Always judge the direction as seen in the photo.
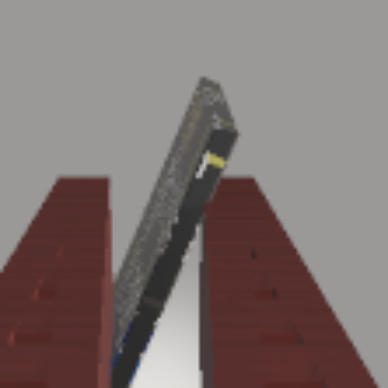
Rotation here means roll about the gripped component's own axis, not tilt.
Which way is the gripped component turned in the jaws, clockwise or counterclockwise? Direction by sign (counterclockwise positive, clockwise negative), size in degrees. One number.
-22
